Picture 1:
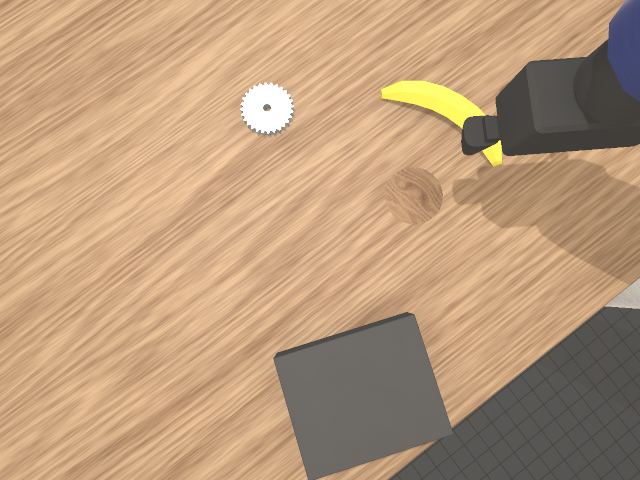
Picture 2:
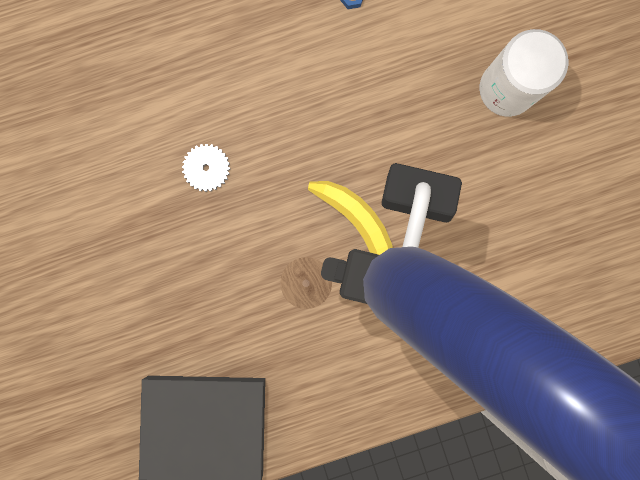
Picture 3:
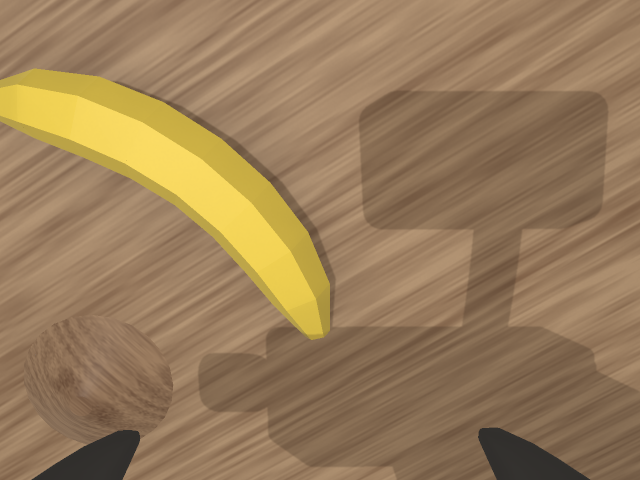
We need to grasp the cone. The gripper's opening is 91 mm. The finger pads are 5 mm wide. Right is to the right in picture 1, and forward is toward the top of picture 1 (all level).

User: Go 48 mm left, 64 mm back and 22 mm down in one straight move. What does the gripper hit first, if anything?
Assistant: Nothing
